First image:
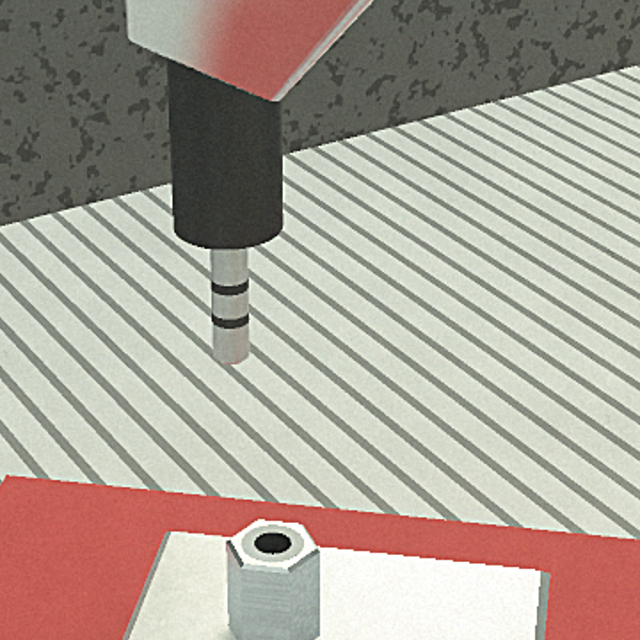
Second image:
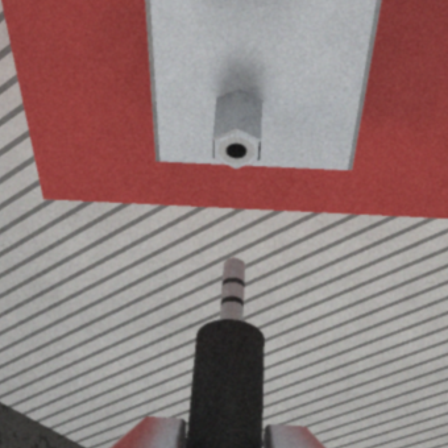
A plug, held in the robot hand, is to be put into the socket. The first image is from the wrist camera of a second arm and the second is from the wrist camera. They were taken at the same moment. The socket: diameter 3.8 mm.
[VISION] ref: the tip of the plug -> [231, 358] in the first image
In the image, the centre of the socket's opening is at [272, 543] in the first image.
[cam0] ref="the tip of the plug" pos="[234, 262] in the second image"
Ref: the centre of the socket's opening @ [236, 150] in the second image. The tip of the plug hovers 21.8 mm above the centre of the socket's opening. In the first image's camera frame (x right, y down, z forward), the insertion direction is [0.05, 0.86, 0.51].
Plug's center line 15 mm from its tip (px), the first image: [227, 215]
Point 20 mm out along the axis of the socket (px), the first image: [270, 373]
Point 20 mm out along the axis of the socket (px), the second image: [231, 239]
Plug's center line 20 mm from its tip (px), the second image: [228, 375]
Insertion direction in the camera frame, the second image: [0.05, -0.69, 0.72]
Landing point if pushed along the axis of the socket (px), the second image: [240, 165]
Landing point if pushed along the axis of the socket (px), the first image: [236, 543]
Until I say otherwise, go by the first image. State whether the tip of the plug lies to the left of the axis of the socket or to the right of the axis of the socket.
Left
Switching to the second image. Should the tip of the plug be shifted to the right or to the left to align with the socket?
Left
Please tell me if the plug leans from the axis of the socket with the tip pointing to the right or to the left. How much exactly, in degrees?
0.0 degrees
